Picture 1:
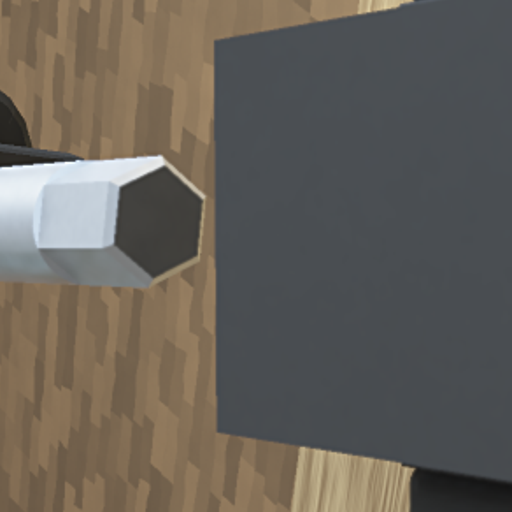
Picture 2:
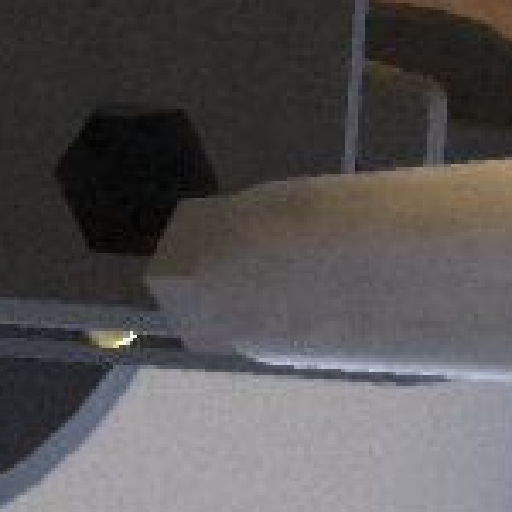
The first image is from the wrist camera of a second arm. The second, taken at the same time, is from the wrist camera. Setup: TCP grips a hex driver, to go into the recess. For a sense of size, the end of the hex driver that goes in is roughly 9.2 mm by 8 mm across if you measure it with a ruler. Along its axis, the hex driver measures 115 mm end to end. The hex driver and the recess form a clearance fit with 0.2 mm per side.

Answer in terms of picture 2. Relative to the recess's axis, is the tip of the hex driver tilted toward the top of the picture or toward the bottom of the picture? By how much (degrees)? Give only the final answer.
0°
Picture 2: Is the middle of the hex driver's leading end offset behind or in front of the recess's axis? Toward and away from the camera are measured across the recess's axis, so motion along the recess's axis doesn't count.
Behind
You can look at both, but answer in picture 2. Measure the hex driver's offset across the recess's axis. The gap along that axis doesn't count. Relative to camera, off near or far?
Far
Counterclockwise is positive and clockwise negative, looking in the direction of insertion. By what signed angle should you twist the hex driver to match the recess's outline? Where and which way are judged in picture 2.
-7°
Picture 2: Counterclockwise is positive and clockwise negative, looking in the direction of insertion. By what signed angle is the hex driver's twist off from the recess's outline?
+7°
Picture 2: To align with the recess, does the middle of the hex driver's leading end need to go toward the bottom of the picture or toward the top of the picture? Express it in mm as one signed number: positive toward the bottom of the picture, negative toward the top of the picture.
-5.4
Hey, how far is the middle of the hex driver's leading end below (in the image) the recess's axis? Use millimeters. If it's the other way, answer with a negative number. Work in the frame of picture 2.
5.4
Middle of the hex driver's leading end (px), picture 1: (159, 221)
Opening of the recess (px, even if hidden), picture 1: (310, 250)
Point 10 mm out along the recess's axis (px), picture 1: (226, 249)
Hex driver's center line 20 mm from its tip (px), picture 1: (26, 224)
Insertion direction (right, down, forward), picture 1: [0.57, 0.02, -0.82]
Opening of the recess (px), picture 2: (137, 179)
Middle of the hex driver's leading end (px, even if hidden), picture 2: (223, 273)
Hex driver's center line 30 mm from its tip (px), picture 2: (430, 271)
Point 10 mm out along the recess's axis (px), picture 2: (190, 173)
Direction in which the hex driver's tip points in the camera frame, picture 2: [-0.38, -0.03, 0.92]
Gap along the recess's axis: 10.7 mm
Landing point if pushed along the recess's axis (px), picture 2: (165, 274)
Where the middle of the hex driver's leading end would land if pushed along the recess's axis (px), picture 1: (246, 219)
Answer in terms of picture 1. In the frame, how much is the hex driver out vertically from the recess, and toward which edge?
2.0 mm, toward the top edge
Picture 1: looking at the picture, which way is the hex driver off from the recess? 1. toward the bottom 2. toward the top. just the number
2
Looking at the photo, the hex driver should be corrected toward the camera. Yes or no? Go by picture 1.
No
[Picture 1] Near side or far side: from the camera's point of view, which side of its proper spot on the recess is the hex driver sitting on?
Near side
